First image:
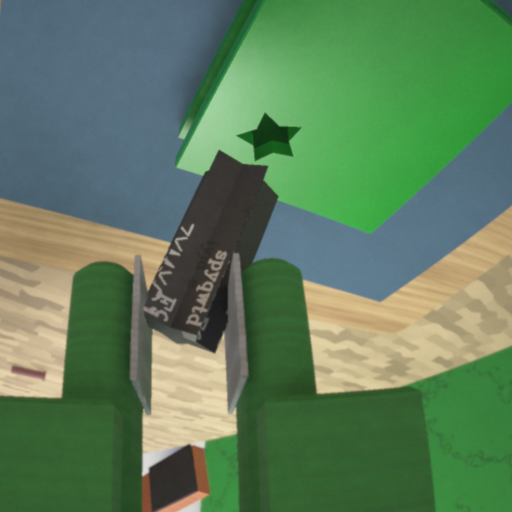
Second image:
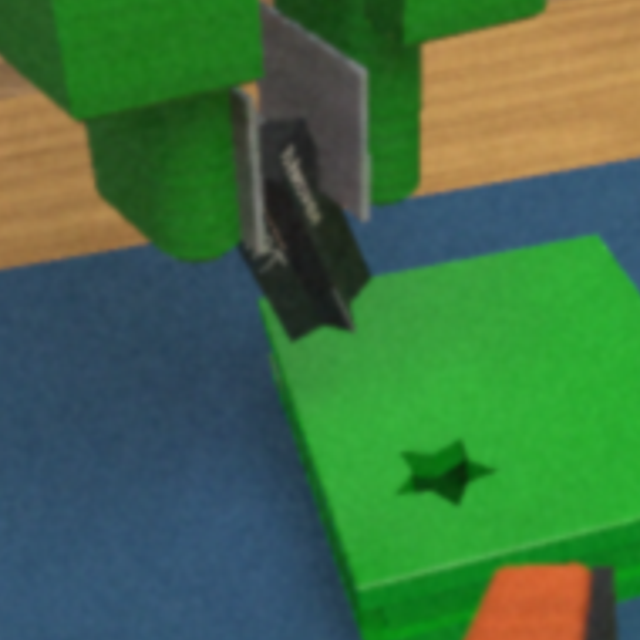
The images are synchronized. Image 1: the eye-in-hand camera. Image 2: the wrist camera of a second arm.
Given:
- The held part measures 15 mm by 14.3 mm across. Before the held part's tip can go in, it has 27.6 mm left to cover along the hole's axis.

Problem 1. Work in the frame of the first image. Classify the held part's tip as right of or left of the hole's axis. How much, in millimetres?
left, 6.4 mm

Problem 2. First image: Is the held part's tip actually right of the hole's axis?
no

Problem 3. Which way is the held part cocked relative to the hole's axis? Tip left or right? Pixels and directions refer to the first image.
right

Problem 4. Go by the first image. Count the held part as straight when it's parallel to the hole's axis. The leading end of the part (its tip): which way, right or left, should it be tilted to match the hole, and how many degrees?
Left, 21°

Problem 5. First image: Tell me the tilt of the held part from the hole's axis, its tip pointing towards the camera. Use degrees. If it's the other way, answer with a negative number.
10

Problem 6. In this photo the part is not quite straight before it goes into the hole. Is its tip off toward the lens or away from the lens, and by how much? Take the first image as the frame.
Toward the lens, 10°

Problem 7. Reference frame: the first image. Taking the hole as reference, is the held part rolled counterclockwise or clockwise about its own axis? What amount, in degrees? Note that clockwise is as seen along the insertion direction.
counterclockwise, 21°

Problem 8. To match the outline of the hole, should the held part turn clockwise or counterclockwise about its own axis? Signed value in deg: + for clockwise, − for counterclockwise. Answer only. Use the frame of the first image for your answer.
21

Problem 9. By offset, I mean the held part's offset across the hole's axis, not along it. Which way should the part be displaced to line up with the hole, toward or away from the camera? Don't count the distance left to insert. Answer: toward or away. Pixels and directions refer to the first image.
away

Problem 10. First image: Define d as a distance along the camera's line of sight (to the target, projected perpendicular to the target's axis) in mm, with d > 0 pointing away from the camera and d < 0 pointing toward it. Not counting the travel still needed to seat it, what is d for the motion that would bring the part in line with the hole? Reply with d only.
15.1
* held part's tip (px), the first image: [242, 176]
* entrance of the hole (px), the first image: [270, 139]
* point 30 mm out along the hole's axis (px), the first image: [276, 235]
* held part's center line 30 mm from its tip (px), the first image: [177, 322]
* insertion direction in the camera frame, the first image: [0.08, -0.85, 0.52]
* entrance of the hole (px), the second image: [443, 471]
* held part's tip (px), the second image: [322, 300]
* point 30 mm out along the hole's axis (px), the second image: [428, 306]
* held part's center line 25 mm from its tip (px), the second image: [263, 184]
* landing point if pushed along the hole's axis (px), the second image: [345, 450]
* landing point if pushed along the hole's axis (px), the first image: [240, 91]
